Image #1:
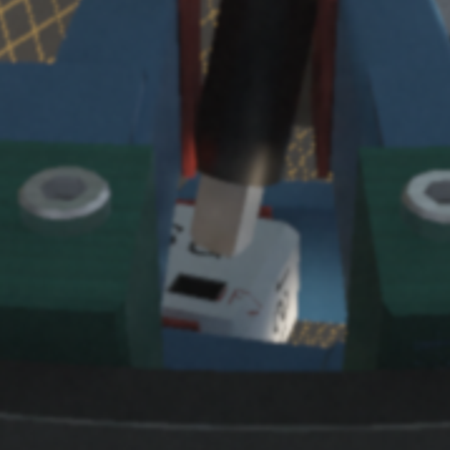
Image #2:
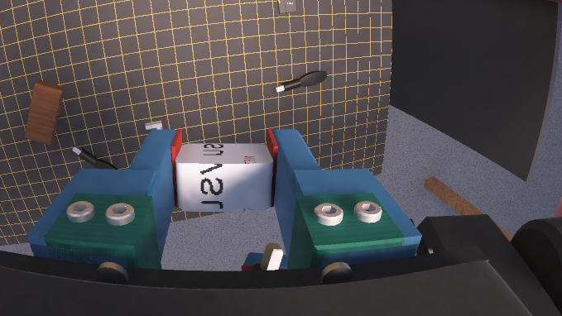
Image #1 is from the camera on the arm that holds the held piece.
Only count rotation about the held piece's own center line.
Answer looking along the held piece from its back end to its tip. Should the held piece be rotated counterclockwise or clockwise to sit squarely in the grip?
Counterclockwise
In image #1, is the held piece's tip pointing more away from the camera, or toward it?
Away
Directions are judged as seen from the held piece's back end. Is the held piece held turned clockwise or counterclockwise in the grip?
Clockwise
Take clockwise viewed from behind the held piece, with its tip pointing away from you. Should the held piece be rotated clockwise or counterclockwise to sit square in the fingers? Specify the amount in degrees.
Counterclockwise, 27°
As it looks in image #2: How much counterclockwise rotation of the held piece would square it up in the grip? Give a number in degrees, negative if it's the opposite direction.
-27
